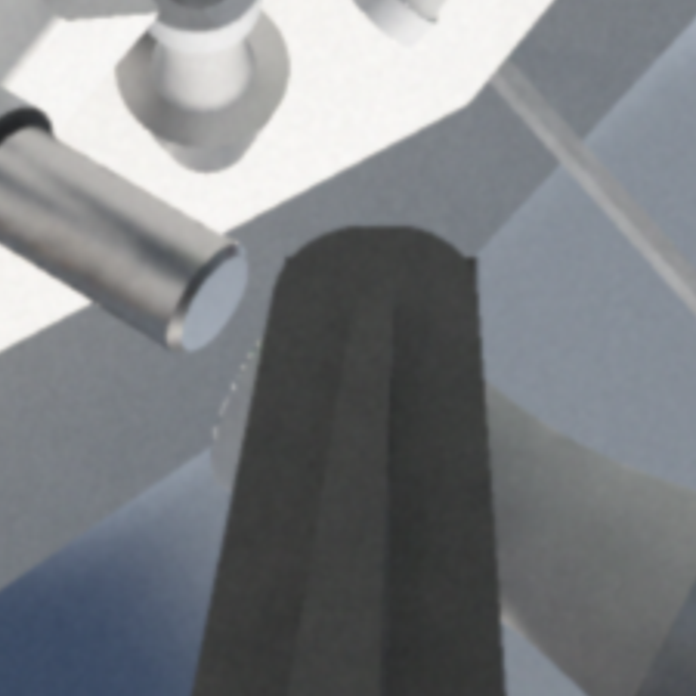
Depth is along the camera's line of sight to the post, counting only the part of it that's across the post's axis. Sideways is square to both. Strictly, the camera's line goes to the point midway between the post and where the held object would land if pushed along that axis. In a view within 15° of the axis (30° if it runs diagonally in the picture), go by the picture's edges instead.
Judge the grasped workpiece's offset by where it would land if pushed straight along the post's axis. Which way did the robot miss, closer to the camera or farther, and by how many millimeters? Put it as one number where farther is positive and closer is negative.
-12.1 mm
